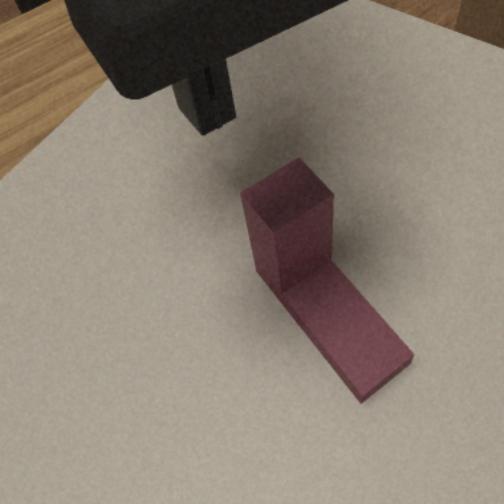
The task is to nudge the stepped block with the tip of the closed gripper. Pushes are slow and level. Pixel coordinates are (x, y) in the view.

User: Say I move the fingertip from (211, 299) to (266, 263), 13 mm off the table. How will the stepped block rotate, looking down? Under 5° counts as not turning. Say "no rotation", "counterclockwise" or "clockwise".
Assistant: clockwise
